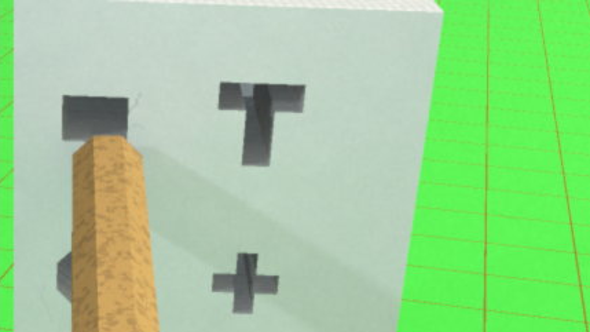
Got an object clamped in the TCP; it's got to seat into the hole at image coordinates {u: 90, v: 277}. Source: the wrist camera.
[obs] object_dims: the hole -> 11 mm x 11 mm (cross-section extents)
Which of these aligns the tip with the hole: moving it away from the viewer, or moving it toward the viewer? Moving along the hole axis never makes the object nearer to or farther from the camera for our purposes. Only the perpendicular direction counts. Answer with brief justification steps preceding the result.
Tip at (106, 166), hole at (90, 277)
Gap along the axis ≈ 2.2 mm
Pushed straight in, it lands at (107, 161)
Its miss has a component of 116.9 px toward the viewer
Scale that way ≈ 5.92 px/mm
Offset = 116.9 / 5.92 = 19.7 mm
Answer: Away
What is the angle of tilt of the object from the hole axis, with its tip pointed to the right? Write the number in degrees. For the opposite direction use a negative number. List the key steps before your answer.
Tip at (106, 166)
30 mm back along its center line: (111, 259)
If it were straight, that would be at (99, 235)
The difference has a component of 13.5 px to the right
At about 7.36 px/mm, that's 13.5 / 7.36 = 1.8 mm
Its rear end leans asin(1.8 / 30) = 3° that way, so its tip points to the left
Answer: -3
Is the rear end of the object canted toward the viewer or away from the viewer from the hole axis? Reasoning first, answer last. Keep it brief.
If it were straight, the object would be seen about 18° from end-on
It's seen about 25° from end-on
Its rear end leans 25 - 18 = 7° away from the viewer, so its tip points toward the viewer
Answer: Away
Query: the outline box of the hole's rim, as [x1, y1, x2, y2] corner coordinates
[56, 245, 124, 308]
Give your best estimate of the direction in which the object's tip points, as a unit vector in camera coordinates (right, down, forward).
[0.00, -0.56, 0.83]
